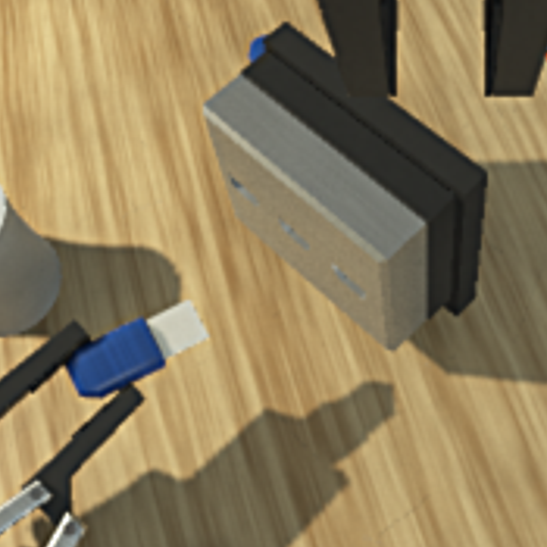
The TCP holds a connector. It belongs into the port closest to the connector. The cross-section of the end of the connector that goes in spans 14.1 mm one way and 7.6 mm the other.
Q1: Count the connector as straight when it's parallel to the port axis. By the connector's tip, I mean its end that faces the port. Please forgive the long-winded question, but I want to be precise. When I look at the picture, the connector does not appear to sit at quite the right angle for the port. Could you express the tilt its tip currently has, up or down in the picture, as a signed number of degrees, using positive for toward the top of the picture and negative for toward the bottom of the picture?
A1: -15.6°
